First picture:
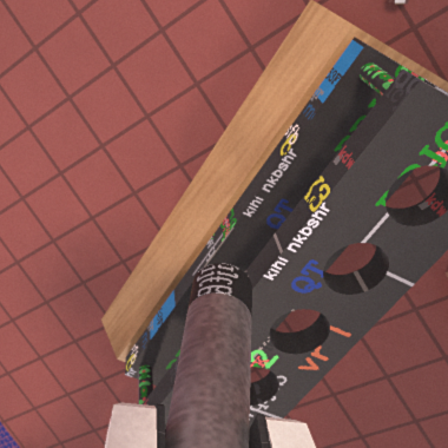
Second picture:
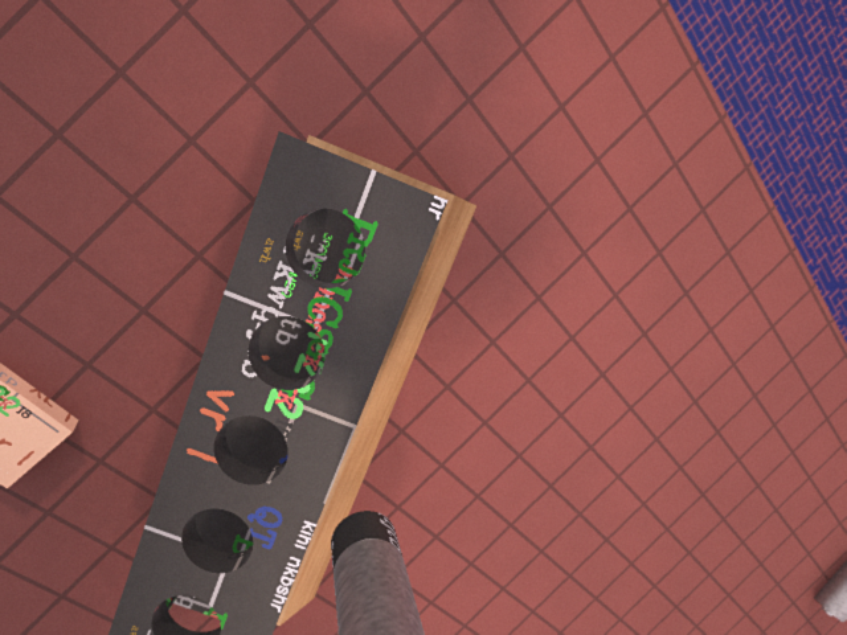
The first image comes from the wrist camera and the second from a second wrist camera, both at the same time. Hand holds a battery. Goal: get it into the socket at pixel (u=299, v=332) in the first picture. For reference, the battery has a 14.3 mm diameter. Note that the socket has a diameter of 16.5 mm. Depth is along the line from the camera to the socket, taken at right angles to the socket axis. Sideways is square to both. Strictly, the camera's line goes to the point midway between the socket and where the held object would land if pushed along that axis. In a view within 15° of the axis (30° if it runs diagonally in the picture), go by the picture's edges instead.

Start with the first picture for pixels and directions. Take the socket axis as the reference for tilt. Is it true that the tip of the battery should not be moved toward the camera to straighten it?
No
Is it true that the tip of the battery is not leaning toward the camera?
Yes
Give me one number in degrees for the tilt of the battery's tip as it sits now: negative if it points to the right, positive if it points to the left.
-10.8°
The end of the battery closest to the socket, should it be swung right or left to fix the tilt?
It should be swung left.
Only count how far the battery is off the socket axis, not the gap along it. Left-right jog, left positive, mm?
-15.5 mm
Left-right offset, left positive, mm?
15.5 mm
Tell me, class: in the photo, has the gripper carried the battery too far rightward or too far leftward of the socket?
It has carried it too far leftward.
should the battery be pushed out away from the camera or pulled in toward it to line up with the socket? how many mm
pushed out away from the camera, 27.1 mm
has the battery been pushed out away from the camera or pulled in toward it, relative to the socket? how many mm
pulled in toward the camera, 27.1 mm
